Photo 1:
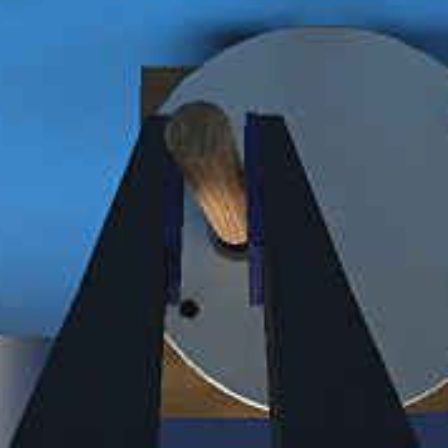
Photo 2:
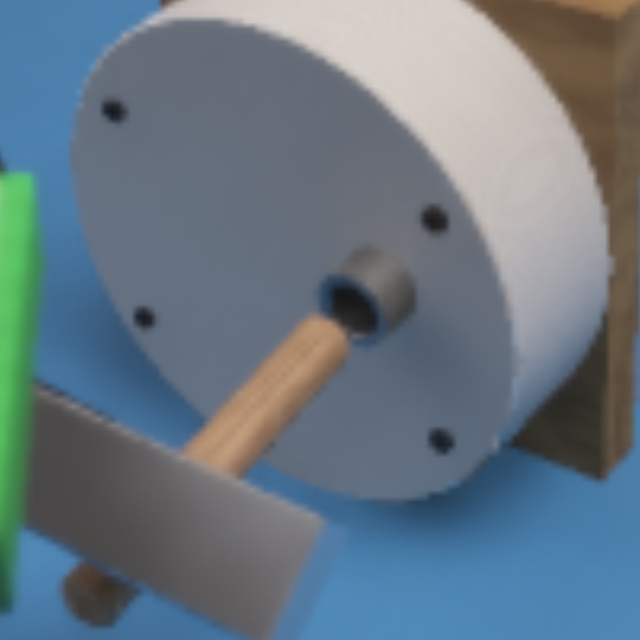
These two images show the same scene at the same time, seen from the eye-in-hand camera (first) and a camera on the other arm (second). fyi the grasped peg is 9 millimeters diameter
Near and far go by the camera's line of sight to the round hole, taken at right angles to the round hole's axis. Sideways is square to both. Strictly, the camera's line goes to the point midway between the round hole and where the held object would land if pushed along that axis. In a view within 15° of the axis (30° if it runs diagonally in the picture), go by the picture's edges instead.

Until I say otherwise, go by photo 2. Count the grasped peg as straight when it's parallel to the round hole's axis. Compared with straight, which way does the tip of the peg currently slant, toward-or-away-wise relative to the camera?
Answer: Away from the camera
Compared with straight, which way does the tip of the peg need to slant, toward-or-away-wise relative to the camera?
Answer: Toward the camera
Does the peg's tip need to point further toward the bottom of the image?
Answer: Yes
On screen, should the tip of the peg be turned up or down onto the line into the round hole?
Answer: down
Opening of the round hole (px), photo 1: [238, 230]
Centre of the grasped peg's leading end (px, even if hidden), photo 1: [236, 222]
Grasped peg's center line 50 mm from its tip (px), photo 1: [208, 157]
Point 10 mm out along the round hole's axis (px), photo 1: [239, 221]
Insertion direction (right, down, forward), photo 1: [0.00, 0.28, 0.96]
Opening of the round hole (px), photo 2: [351, 311]
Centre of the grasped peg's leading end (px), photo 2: [326, 338]
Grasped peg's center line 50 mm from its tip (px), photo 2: [142, 542]
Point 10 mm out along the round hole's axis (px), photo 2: [312, 344]
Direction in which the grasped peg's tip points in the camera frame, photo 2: [0.52, -0.55, 0.65]
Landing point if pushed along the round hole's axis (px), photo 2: [354, 314]
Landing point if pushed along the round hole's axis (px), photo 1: [235, 229]
